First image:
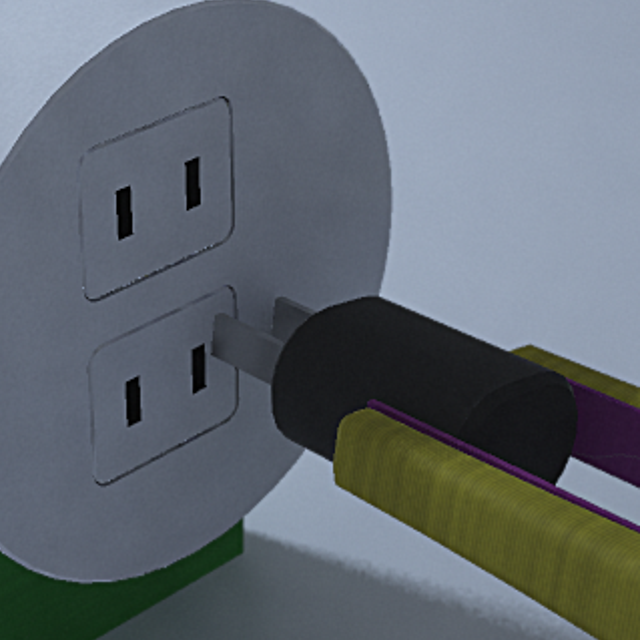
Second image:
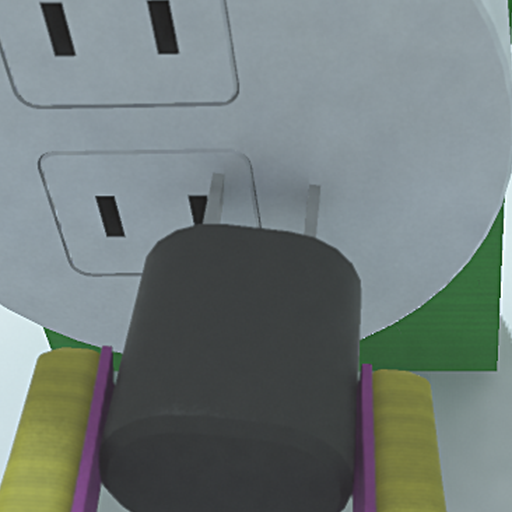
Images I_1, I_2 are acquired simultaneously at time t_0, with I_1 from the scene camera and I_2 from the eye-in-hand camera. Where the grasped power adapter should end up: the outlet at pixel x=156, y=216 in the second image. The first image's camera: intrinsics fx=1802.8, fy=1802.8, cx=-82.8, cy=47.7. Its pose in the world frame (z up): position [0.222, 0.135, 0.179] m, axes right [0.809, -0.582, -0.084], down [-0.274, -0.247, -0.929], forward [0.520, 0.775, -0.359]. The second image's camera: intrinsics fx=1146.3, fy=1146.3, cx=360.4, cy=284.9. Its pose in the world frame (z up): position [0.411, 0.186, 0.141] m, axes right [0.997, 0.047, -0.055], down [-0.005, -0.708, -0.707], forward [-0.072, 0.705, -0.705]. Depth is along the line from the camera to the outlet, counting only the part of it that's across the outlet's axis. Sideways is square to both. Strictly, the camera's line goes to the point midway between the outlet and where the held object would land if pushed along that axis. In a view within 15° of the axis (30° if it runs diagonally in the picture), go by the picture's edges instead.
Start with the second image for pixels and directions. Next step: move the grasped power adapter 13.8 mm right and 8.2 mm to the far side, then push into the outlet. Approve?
No. That move goes the wrong way. Roll the grasped power adapter 10.4 degrees counterclockwise, as seen from its rear end. Shift the grasped power adapter 13.8 mm left and 8.2 mm to the far side. Then slide it straight in.

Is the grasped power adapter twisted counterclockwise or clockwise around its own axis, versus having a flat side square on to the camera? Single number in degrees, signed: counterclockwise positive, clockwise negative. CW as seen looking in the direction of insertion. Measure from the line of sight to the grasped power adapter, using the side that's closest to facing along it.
2.3

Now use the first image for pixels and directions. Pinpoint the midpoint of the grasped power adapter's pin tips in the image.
[245, 324]

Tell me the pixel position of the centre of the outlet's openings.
[166, 385]

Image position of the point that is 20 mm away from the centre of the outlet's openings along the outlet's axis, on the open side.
[268, 443]

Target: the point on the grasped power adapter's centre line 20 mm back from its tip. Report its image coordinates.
[351, 374]

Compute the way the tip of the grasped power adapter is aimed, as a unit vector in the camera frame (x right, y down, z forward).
[-0.59, -0.23, 0.77]

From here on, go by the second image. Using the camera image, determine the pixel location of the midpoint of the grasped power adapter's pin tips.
[265, 195]

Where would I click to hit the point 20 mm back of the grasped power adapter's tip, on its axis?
[250, 301]

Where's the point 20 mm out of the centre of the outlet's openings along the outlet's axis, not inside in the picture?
[128, 323]

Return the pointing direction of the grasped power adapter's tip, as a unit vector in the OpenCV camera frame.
[0.03, -0.70, 0.71]

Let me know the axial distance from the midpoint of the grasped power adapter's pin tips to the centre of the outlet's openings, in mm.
0.3

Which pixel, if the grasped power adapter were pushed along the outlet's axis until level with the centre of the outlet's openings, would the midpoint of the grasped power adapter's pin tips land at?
[265, 194]

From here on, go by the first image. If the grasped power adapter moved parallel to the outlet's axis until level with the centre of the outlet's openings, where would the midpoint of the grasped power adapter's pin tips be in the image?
[243, 323]
